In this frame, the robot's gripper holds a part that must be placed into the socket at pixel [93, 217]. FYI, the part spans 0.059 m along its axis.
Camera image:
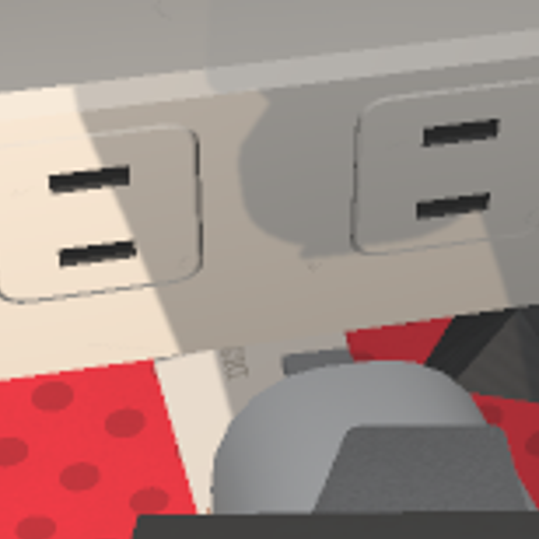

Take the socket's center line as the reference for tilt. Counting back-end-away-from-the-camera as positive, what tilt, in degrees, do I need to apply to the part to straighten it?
33 degrees

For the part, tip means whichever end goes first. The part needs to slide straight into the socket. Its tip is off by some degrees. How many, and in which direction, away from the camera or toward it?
33 degrees, away from the camera.

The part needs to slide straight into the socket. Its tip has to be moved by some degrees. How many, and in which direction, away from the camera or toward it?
33 degrees, toward the camera.

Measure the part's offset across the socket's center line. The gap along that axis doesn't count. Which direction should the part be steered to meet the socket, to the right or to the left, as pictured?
It should be steered to the left.

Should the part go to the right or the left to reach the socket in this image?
The left

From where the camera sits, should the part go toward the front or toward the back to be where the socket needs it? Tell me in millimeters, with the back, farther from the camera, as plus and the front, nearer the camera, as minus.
-3 mm
